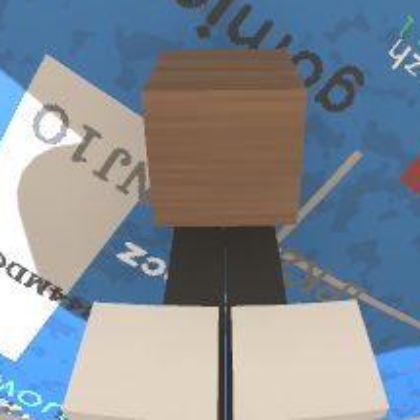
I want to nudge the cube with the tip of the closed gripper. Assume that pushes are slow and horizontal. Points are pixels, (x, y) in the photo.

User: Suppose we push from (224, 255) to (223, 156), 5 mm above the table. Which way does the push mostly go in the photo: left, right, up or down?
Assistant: up

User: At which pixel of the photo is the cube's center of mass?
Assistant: (224, 131)

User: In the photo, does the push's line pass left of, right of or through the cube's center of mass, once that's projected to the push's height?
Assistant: Through it

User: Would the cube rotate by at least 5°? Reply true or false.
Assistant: false
